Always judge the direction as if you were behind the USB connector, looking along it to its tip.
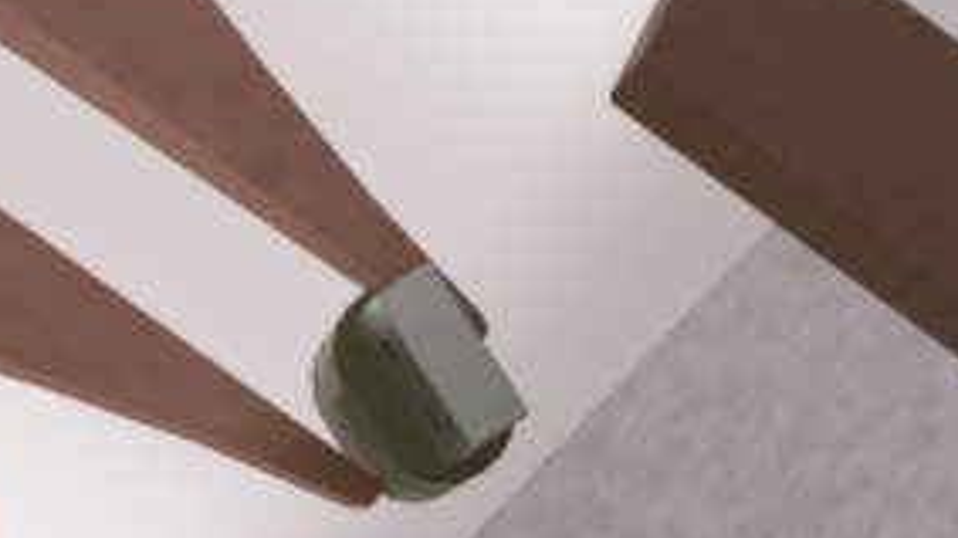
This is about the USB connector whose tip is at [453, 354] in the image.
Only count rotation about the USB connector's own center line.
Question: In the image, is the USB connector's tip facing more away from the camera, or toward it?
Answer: Toward

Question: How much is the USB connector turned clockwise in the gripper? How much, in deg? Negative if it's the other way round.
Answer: -23
